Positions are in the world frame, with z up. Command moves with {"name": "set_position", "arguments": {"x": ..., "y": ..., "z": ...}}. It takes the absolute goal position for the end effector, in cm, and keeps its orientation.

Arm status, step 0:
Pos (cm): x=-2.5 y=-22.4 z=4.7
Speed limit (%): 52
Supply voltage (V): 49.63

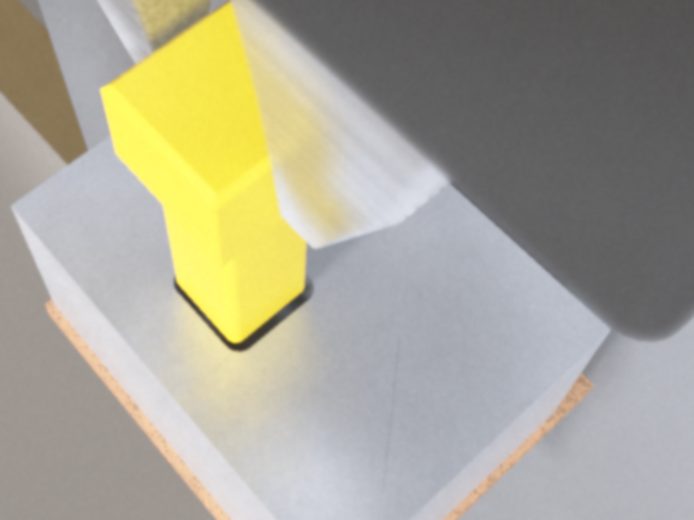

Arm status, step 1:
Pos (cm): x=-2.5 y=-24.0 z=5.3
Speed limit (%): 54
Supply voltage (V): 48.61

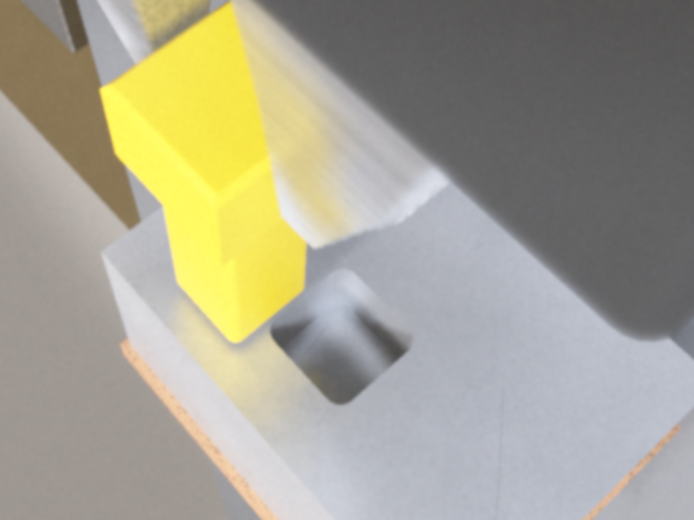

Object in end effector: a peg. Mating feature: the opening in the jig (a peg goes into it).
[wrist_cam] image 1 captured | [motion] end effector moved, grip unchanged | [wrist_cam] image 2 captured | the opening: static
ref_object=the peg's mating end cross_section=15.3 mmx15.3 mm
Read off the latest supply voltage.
48.61 V
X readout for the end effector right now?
-2.5
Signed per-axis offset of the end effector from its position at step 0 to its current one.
x=0.0 y=-1.6 z=0.6
